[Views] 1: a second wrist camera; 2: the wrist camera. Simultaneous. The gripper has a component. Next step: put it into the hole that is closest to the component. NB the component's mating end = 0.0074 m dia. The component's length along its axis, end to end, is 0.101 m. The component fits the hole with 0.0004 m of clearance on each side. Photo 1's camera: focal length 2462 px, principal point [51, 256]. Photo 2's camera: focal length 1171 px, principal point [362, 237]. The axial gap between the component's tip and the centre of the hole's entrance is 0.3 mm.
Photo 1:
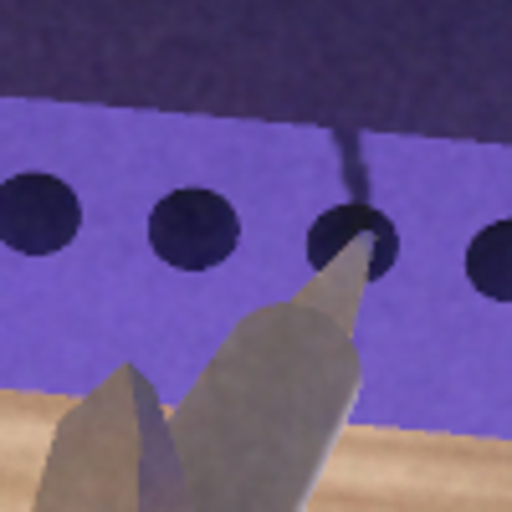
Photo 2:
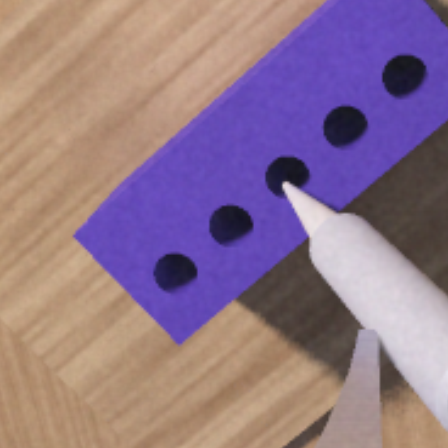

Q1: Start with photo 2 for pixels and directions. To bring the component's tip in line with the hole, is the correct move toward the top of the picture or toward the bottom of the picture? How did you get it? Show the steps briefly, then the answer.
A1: Leading end at [286, 185], hole at [287, 177]
Gap along the axis ≈ 0.3 mm
Pushed straight in, it lands at [286, 185]
Its miss has a component of 7.7 px toward the bottom of the picture
Scale that way ≈ 5.33 px/mm
Offset = 7.7 / 5.33 = 1.4 mm
Answer: up
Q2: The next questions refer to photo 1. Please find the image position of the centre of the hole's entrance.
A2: [352, 245]
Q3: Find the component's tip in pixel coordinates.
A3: [366, 238]
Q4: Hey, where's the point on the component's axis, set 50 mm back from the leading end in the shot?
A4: [271, 404]
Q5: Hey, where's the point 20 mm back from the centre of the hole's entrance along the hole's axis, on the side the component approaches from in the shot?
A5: [361, 349]
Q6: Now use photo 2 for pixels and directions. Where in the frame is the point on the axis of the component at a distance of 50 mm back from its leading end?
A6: [357, 261]
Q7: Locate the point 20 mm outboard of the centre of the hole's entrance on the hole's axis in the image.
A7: [280, 203]
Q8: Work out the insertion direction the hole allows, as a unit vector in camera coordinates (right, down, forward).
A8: [0.00, -0.27, 0.96]
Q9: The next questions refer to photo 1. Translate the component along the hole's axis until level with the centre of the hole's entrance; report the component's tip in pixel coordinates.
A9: [366, 237]
